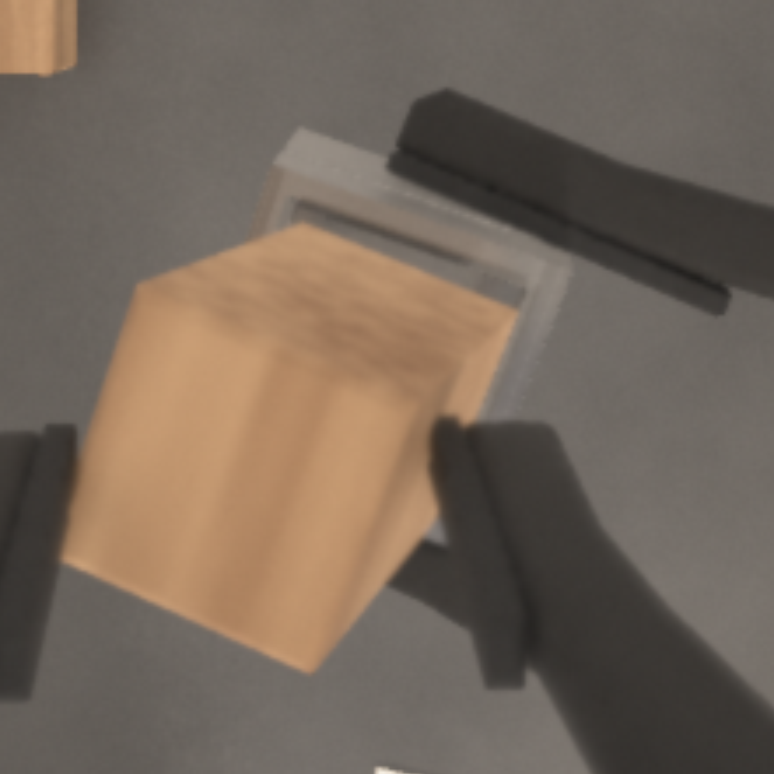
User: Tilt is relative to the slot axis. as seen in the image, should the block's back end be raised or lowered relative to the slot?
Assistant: it should be lowered.

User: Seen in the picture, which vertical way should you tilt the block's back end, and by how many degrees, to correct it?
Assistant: Down, 4°

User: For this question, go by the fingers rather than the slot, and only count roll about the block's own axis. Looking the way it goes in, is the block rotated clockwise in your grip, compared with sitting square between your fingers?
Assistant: Yes

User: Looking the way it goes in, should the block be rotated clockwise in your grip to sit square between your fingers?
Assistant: No

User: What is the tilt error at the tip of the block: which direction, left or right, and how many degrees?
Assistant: Right, 10°

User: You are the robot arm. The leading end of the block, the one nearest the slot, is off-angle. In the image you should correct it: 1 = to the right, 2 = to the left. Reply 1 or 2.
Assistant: 2
